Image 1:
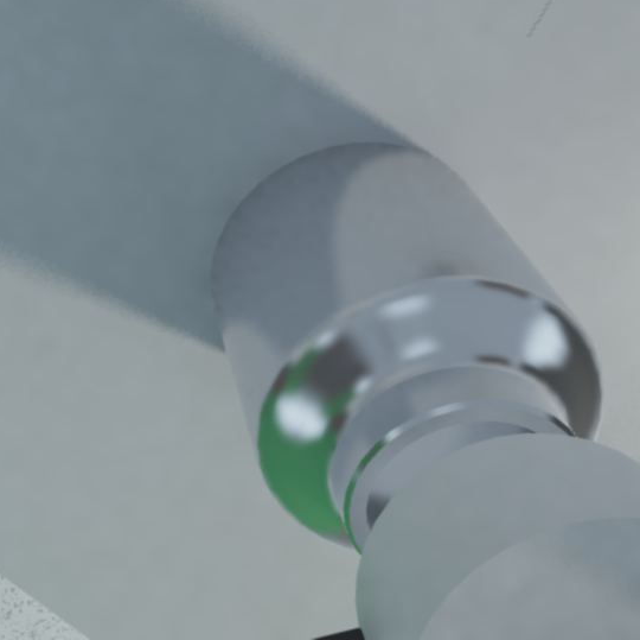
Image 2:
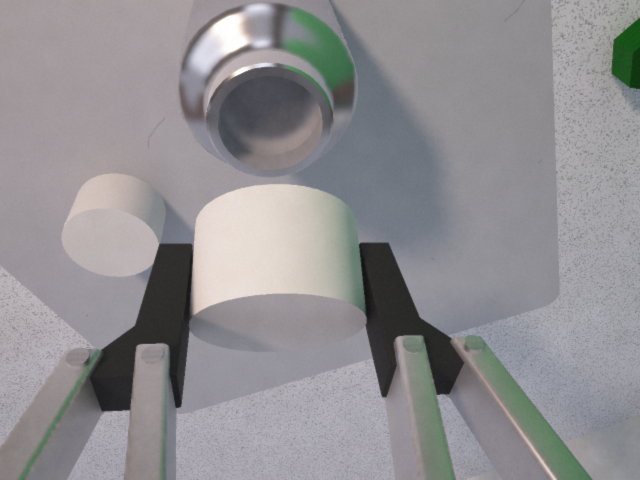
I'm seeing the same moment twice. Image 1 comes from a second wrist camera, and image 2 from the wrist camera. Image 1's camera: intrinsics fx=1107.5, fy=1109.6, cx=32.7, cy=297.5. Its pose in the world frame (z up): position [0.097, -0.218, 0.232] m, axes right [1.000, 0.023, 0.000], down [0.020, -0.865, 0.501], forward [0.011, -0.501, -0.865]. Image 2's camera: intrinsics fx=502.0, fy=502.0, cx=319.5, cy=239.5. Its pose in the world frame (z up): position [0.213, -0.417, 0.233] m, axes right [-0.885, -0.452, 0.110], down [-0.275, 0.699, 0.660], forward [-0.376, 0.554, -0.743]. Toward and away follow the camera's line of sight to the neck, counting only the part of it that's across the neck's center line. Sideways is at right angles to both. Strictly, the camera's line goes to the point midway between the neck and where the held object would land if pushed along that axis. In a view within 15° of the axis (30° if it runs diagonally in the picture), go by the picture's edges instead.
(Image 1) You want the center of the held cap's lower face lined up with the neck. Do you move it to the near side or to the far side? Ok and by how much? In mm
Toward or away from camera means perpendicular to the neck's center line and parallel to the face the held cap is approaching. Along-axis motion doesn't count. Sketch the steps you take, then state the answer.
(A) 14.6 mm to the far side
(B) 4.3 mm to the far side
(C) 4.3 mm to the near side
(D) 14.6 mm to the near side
Image 1: leading end at [528, 594], neck at [466, 501]
Image 2: leading end at [277, 228], neck at [270, 126]
Let g be the gap along the axis, d the offset away from image 1's camera, and s the offset to the right in image 1
s ≈ 1.8 mm
In image 1 it looks 14.6 mm out along the axis: 0.7 g + 0.71 d = 14.6
In image 2 it looks 29.9 mm out along the axis: 0.48 g - 0.87 d + 0.08 s = 29.9
Solving: g = 35.6 mm, d = -14.6 mm
Answer: A

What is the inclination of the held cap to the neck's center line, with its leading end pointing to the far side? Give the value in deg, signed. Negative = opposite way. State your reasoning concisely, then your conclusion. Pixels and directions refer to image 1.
If it were straight, the held cap would be seen about 50° from end-on
It's seen about 30° from end-on
Its tail end leans 50 - 30 = 20° to the near side, so its leading end points to the far side
Answer: 20
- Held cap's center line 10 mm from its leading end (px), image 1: [553, 628]
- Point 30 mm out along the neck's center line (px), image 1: [533, 633]
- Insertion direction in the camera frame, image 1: [0.00, -0.50, 0.87]
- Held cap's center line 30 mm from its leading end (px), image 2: [279, 325]
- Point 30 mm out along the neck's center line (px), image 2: [274, 177]
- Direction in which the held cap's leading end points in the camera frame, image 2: [-0.06, -0.88, 0.47]
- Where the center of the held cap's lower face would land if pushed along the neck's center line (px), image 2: [272, 163]
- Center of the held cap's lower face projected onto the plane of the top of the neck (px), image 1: [446, 439]

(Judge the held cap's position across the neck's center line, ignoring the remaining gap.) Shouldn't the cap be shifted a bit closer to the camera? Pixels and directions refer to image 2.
Yes

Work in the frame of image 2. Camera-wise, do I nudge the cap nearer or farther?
nearer

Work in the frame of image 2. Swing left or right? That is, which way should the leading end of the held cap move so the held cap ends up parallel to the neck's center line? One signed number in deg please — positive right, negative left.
-3

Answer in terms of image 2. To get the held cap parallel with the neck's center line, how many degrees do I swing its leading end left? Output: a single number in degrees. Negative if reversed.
3
